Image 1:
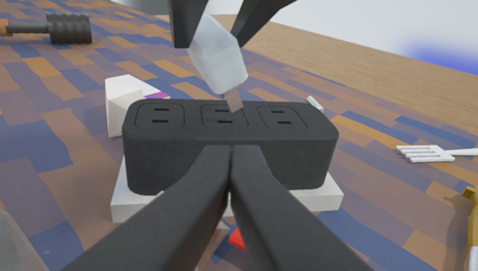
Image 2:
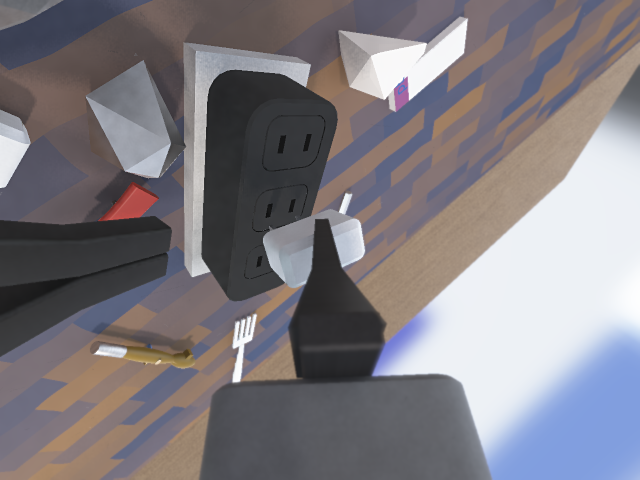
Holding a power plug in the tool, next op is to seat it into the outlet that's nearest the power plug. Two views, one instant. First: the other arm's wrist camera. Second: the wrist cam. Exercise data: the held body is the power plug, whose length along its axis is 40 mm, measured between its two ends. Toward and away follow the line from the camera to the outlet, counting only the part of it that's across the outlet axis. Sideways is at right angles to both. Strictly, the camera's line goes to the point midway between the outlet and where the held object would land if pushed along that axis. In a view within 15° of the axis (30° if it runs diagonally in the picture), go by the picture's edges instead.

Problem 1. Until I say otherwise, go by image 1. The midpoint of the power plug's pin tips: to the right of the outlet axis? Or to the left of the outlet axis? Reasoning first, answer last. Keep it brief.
Tip at [231, 102], outlet at [223, 116]
Gap along the axis ≈ 9.2 mm
Pushed straight in, it lands at [230, 119]
Its miss has a component of 6.9 px to the right
Scale that way ≈ 1.96 px/mm
Offset = 6.9 / 1.96 = 3.5 mm
Answer: right

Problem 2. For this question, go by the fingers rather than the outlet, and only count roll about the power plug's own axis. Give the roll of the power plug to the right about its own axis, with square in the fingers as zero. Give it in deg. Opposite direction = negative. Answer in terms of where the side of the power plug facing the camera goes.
-3

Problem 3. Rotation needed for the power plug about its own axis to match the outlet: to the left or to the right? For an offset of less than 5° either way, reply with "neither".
left

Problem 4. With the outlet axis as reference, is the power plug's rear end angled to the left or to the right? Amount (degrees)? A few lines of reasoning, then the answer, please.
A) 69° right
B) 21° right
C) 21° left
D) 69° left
Tip at [231, 102]
30 mm back along its center line: [211, 51]
If it were straight, that would be at [238, 40]
The difference has a component of 24.9 px to the left
At about 2.33 px/mm, that's 24.9 / 2.33 = 10.7 mm
Its rear end leans asin(10.7 / 30) = 21° that way, so its tip points to the right
Answer: C

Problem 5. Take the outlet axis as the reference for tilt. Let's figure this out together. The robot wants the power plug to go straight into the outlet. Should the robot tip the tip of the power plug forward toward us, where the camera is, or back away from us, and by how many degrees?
Forward toward us, 20 degrees.

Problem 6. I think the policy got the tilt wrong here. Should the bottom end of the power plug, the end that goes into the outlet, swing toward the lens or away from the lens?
toward

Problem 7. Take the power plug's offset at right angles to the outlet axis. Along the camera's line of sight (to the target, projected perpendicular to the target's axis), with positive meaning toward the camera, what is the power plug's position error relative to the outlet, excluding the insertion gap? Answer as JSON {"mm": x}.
{"mm": 2.6}

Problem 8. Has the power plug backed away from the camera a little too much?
No

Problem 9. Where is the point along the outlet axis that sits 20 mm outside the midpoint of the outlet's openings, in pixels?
[226, 78]

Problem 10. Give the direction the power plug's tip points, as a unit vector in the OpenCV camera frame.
[0.26, 0.63, 0.73]

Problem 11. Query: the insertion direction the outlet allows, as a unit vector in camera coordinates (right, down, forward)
[-0.11, 0.86, 0.49]

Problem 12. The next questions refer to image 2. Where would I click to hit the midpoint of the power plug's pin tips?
[285, 226]

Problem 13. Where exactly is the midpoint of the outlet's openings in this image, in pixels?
[280, 208]

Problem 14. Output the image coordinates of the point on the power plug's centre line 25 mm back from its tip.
[309, 242]

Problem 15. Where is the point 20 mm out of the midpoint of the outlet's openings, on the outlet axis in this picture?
[306, 234]

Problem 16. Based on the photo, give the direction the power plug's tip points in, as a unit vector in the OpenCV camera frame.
[-0.43, -0.28, 0.86]

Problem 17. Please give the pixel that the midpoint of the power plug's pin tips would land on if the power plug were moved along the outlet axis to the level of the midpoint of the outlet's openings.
[274, 214]
